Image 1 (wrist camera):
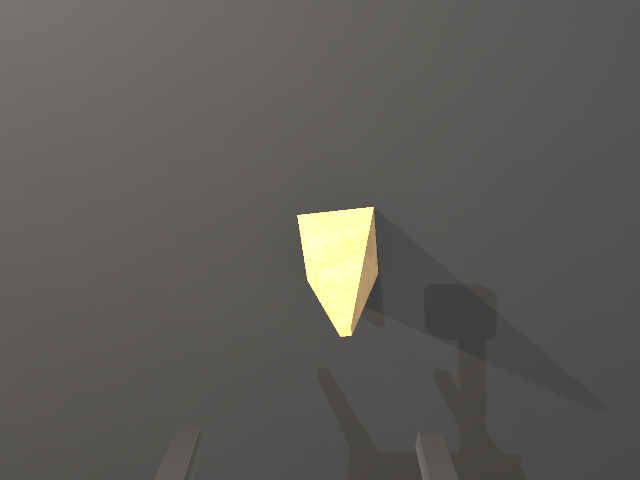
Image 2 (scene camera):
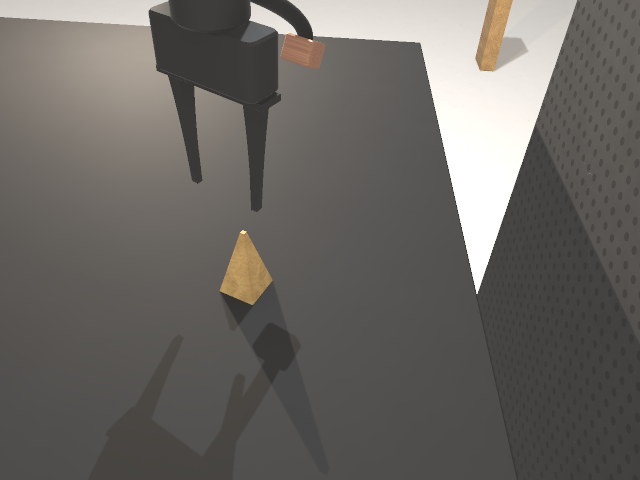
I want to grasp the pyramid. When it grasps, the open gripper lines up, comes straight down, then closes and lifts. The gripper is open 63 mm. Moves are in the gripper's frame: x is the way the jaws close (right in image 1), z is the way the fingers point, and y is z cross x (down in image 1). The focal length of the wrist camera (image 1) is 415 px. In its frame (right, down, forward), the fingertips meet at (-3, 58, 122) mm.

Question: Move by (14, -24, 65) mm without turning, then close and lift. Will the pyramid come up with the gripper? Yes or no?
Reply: No
